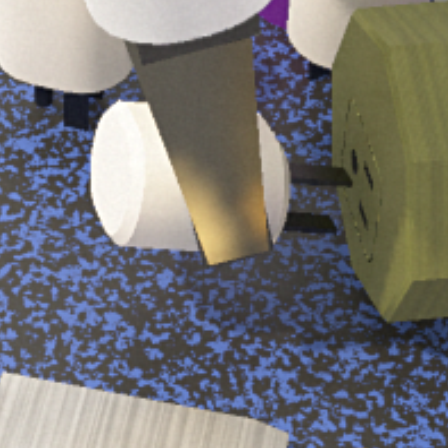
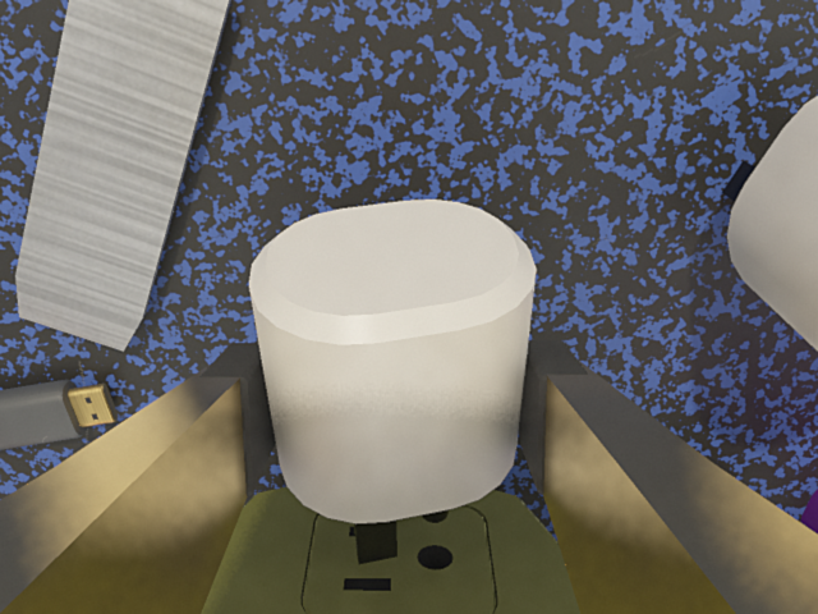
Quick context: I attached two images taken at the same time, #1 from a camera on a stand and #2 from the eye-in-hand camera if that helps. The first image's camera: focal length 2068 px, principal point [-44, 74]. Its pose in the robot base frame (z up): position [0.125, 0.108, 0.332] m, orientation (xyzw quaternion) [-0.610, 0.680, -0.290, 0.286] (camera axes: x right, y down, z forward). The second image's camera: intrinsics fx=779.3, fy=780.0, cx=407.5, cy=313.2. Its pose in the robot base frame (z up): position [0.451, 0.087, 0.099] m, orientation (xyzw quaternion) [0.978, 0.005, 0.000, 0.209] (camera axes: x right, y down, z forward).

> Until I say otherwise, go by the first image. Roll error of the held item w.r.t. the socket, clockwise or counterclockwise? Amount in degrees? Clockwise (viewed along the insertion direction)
13° counterclockwise
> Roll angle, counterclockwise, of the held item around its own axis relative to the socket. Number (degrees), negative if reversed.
+13
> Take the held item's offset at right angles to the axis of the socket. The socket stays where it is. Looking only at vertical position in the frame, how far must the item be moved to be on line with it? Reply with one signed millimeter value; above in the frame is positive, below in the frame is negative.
+2 mm
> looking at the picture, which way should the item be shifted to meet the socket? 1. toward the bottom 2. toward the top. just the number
2
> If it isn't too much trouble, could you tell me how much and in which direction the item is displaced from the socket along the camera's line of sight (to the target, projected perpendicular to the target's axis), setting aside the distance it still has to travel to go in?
2 mm away from the camera
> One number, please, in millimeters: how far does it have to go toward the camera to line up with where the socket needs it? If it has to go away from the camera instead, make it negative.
+2 mm
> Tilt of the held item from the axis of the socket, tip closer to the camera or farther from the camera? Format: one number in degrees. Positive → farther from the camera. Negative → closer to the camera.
+11
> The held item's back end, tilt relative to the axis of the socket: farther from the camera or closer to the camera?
Closer
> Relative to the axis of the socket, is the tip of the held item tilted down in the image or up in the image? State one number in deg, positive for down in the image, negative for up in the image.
+9
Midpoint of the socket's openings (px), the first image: [360, 179]
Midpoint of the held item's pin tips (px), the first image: [334, 189]
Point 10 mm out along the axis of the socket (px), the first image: [317, 183]
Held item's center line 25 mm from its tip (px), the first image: [231, 181]
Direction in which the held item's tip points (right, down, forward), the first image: [0.97, 0.09, 0.23]
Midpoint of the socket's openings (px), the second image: [400, 557]
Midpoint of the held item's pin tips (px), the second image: [400, 519]
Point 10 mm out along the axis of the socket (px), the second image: [400, 508]
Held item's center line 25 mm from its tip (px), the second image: [397, 414]
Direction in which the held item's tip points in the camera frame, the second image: [0.01, 0.78, 0.62]
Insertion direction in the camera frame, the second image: [-0.01, 0.91, 0.41]
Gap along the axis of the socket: 6 mm
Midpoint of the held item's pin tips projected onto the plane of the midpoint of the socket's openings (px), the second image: [400, 547]
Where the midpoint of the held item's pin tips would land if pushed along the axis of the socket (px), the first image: [359, 187]
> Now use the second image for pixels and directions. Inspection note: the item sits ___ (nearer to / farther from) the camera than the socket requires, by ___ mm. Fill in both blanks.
Farther from, 2 mm
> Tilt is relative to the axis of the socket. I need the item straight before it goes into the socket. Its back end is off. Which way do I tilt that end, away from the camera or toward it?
Away from the camera.
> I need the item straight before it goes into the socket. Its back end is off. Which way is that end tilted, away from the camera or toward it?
Toward the camera.
